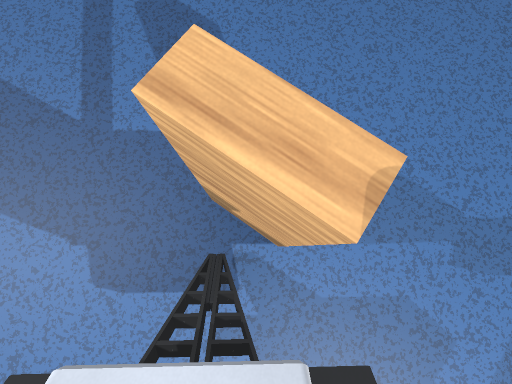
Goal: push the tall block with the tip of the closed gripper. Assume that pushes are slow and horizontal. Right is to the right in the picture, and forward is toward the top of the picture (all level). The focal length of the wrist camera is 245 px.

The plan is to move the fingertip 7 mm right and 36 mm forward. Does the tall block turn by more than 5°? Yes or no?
Yes
